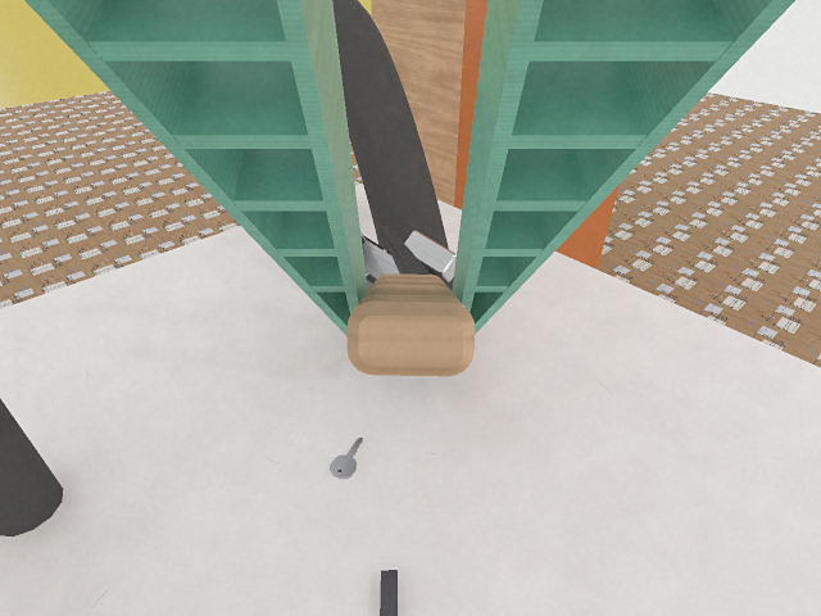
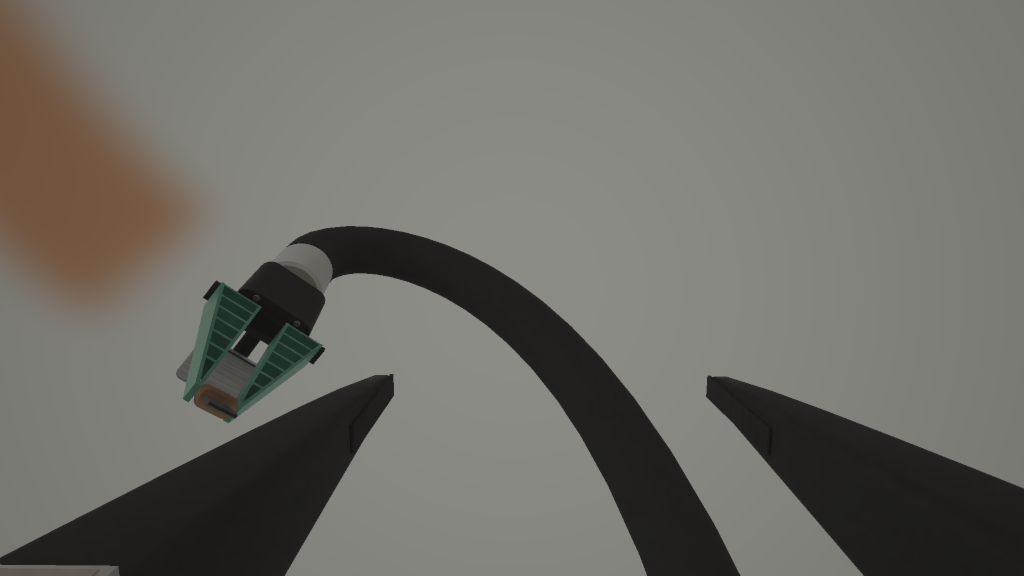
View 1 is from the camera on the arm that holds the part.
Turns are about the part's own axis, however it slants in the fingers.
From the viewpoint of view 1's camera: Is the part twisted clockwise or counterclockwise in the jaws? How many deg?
1° clockwise

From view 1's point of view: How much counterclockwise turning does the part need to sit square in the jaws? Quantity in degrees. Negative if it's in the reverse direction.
1

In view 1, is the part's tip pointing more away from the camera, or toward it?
Away
